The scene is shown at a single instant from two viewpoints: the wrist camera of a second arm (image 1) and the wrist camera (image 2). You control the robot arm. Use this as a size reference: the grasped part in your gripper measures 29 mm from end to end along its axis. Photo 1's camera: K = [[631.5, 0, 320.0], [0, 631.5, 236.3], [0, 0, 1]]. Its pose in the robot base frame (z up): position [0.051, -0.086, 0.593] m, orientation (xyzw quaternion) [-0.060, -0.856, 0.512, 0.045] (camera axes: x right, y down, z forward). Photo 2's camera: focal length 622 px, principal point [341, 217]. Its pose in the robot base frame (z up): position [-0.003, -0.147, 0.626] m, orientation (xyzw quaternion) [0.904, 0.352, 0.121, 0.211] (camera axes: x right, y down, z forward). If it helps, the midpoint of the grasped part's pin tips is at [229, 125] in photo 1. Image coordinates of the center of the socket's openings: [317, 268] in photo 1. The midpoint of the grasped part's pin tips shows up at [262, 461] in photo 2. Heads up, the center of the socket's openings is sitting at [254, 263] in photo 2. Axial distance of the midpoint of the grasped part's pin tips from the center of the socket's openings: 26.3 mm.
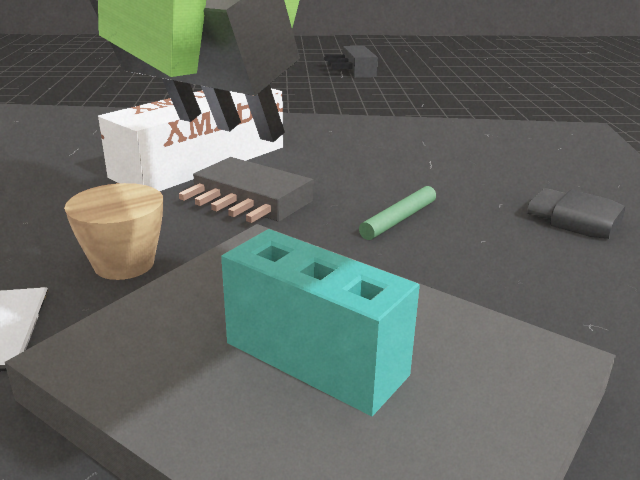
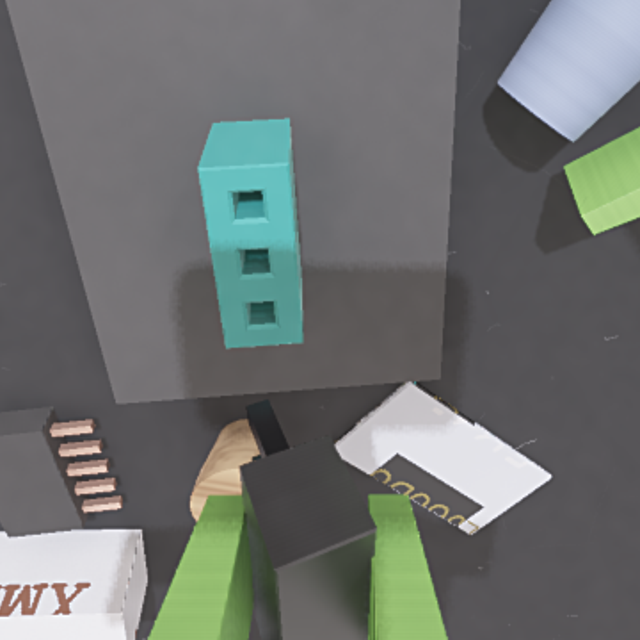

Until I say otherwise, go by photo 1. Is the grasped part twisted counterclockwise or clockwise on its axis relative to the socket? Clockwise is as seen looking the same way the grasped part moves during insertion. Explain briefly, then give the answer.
Across its leading end, its midline runs from [223, 130] to [235, 120]
Matched to the socket, that would run from [224, 130] to [235, 120]
So it's rolled about 2° clockwise
Answer: clockwise
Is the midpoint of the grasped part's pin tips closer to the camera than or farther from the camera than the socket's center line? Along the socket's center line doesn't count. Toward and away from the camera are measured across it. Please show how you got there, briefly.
Photo 1: leading end at [229, 125], socket at [317, 268]
Photo 2: leading end at [262, 461], socket at [254, 263]
Let g be the gap along the axis, d the offset away from photo 1's camera, and s the offset to the right in photo 1
s ≈ -17.5 mm
In photo 1 it looks 29.2 mm out along the axis: 0.86 g + 0.51 d + 0.04 s = 29.2
In photo 2 it looks 4.4 mm across the axis (right is positive): -0.63 d - 0.77 s = 4.4
Solving: g = 26.2 mm, d = 14.4 mm
Answer: farther
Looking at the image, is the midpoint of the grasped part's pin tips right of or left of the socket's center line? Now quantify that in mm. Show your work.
Leading end at [229, 125], socket at [317, 268]
Gap along the axis ≈ 26.3 mm
Pushed straight in, it lands at [235, 237]
Its miss has a component of 80.5 px left
Scale that way ≈ 4.6 px/mm
Offset = 80.5 / 4.6 = 17.5 mm
Answer: 17.5 mm left
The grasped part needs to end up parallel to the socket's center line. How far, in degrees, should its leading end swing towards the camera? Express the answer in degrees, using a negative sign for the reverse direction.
13
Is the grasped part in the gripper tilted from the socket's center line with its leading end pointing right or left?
right
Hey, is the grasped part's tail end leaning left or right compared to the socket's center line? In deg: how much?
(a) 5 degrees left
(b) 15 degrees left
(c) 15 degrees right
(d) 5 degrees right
b
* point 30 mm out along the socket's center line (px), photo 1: [319, 130]
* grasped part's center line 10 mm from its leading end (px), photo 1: [213, 83]
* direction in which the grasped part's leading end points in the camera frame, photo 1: [0.22, 0.72, 0.65]
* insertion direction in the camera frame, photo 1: [-0.02, 0.88, 0.47]
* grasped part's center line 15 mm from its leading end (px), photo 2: [291, 539]
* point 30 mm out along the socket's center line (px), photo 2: [244, 373]
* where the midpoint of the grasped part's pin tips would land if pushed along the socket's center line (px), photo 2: [267, 357]
